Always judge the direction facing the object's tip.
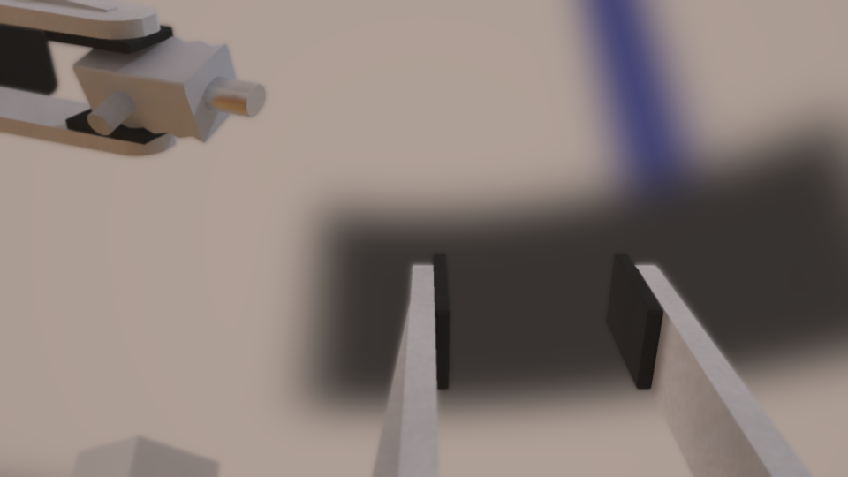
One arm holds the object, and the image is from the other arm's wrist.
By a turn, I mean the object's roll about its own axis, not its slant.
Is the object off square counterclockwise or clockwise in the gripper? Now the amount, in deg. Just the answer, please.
counterclockwise, 16°
